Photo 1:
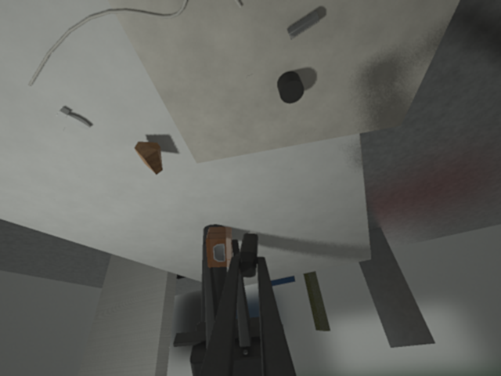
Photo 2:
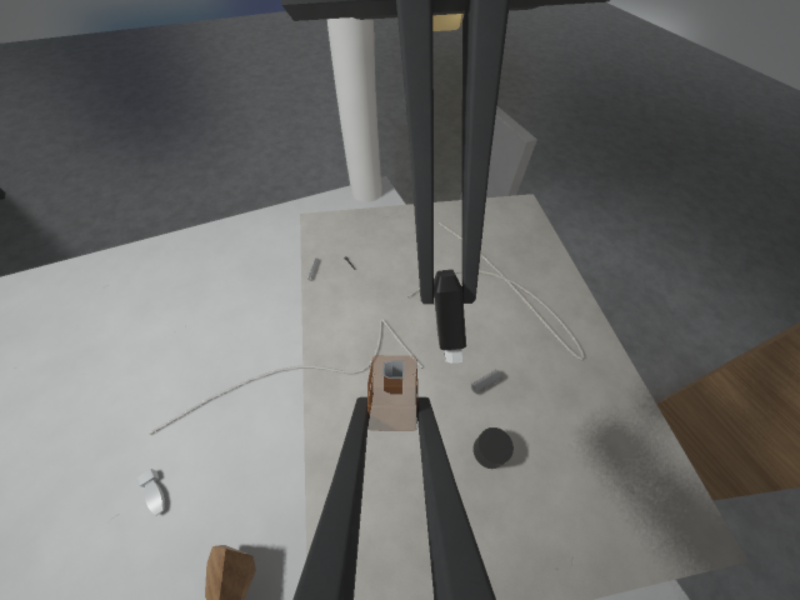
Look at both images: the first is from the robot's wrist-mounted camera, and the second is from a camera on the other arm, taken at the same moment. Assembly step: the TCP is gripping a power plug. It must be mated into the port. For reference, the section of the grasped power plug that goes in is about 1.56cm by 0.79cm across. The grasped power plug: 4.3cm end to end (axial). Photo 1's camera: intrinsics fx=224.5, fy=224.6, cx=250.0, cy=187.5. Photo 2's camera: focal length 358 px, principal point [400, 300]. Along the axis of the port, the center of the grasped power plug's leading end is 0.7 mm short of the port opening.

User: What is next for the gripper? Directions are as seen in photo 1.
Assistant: Tilt the power plug's tail end 7.4° right, pivoting on its tip. Move the power plug 28.4 mm left and 14.5 mm farther from the camera. Then push it straight in.
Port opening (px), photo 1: [219, 252]
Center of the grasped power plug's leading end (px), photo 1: [251, 239]
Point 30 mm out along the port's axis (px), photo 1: [216, 274]
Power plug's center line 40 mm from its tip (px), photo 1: [247, 267]
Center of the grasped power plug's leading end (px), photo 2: [452, 356]
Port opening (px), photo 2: [393, 369]
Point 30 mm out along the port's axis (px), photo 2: [393, 308]
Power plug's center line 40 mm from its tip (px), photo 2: [446, 279]
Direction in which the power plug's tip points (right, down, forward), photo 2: [0.12, 0.95, 0.30]
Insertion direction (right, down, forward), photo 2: [-0.01, 0.95, 0.30]
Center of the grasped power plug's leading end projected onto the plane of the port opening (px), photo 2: [452, 357]
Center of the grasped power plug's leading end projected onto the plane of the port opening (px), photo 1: [251, 238]
